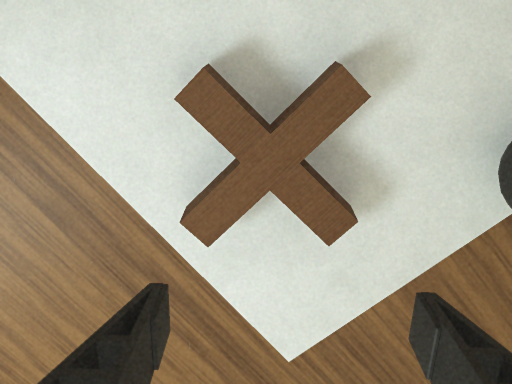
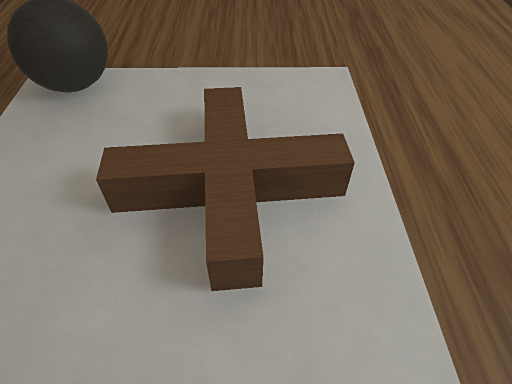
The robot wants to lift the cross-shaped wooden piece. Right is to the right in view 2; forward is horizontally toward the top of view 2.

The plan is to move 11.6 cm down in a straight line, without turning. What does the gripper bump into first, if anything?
Nothing
